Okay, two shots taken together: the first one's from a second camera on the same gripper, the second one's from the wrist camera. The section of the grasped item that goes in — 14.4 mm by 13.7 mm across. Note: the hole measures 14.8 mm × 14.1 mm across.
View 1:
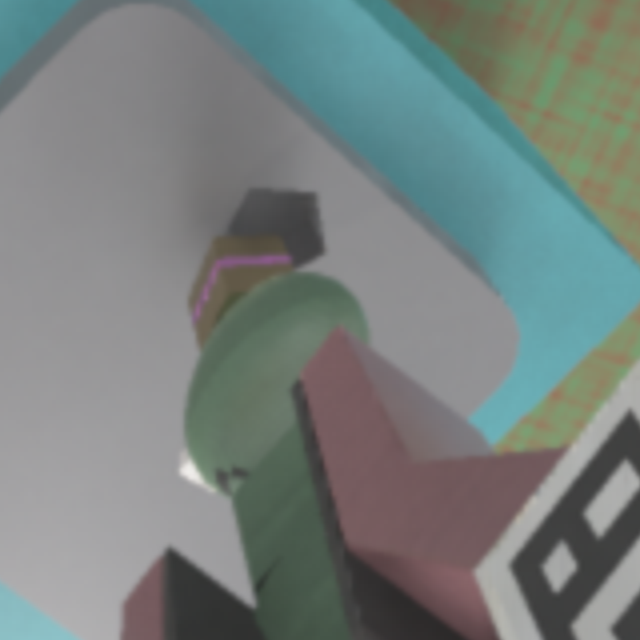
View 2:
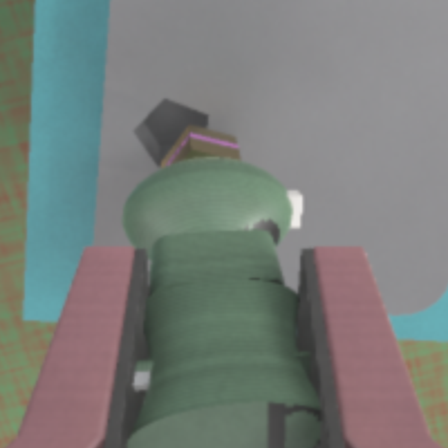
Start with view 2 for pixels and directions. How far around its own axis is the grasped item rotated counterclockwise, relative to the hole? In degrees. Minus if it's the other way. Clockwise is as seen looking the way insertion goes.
6
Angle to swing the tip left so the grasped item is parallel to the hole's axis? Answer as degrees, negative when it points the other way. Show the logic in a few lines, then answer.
Tip at (202, 156)
50 mm back along its center line: (230, 405)
If it were straight, that would be at (208, 430)
The difference has a component of 21.2 px right
At about 9.56 px/mm, that's 21.2 / 9.56 = 2.2 mm
Its tail end leans asin(2.2 / 50) = 3° that way, so its tip points left
Answer: -3
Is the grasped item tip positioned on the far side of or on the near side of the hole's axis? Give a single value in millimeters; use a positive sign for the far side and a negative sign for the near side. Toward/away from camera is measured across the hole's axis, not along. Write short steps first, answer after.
View 2: tip at (202, 156), hole at (173, 134)
View 1: tip at (241, 272), hole at (275, 233)
Let g be the gap along the axis, d the offset away from view 2's camera, and s the offset to the right in view 2
s ≈ 5.4 mm
In view 2 it looks 3.7 mm out along the axis: 0.52 g + 0.85 d - 0.04 s = 3.7
In view 1 it looks 2.6 mm out along the axis: 0.6 g - 0.69 d + 0.4 s = 2.6
Solving: g = 3.5 mm, d = 2.4 mm
Answer: 2.4
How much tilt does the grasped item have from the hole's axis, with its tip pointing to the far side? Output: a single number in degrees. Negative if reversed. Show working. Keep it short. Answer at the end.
Tip at (202, 156)
50 mm back along its center line: (230, 405)
If it were straight, that would be at (208, 430)
The difference has a component of 23.4 px to the near side
At about 7.43 px/mm, that's 23.4 / 7.43 = 3.1 mm
Its tail end leans asin(3.1 / 50) = 4° that way, so its tip points to the far side
Answer: 4
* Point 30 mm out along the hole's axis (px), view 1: (345, 414)
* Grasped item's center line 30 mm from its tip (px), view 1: (308, 488)
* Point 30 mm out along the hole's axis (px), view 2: (166, 248)
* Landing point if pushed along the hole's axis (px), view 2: (201, 145)
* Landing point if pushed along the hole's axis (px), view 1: (235, 254)
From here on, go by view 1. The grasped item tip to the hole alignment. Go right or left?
Right
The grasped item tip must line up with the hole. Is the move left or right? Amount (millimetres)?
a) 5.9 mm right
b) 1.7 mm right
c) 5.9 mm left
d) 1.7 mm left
a
